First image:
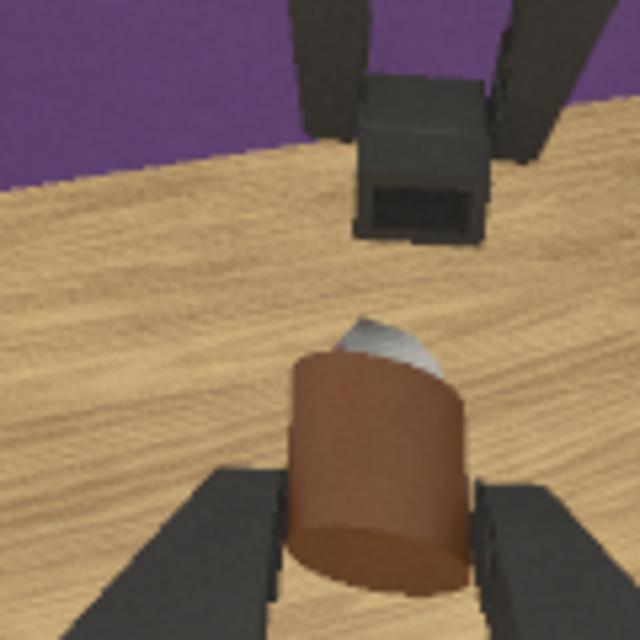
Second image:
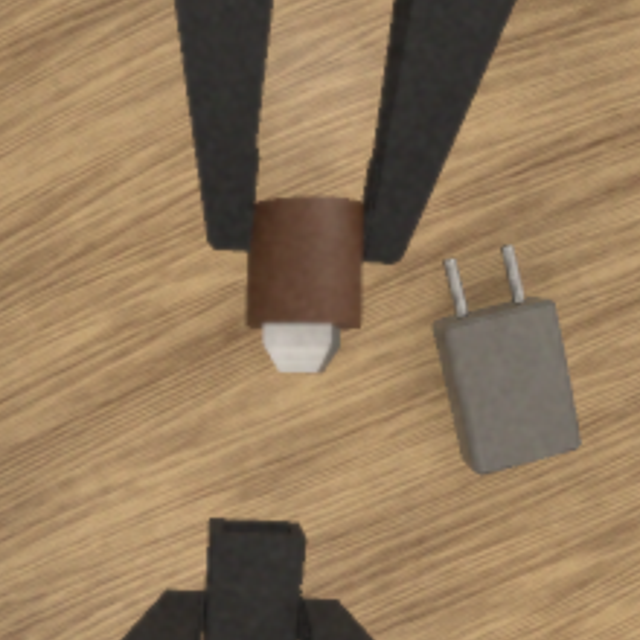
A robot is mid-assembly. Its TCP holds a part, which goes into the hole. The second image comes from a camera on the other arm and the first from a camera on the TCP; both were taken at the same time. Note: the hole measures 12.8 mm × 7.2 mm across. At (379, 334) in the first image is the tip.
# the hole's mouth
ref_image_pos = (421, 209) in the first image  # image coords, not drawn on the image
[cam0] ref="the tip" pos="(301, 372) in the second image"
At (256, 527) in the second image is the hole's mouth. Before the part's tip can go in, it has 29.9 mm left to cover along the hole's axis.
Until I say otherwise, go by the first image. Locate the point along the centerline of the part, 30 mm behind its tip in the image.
(380, 561)
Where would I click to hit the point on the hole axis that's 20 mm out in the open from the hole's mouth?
(421, 313)
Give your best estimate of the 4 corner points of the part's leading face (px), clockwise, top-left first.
(360, 315), (413, 334), (397, 352), (345, 334)
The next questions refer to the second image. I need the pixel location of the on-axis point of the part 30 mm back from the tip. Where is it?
(305, 206)
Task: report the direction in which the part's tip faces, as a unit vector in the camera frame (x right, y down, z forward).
[-0.03, 0.99, 0.10]
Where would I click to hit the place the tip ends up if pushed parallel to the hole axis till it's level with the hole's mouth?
(288, 537)
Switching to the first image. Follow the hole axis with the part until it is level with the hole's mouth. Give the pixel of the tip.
(383, 174)
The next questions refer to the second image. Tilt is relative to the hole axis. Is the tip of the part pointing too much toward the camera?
Yes
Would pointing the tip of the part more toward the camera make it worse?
Yes
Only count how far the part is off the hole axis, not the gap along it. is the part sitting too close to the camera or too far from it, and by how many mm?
too close to the camera, 4.8 mm
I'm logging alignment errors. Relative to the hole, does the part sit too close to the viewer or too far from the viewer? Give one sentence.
It sits too close to the viewer.
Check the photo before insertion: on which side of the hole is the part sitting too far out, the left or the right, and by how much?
The right, 6.0 mm
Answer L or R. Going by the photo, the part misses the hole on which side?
R
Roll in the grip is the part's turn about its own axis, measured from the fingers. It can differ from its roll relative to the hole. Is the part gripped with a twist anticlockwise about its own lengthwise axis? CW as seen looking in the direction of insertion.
no
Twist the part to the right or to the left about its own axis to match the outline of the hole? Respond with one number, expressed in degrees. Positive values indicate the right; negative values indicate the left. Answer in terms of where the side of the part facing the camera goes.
+25
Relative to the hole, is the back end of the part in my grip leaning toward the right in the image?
No
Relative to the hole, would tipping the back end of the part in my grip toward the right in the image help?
Yes
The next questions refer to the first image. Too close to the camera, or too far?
Too close.
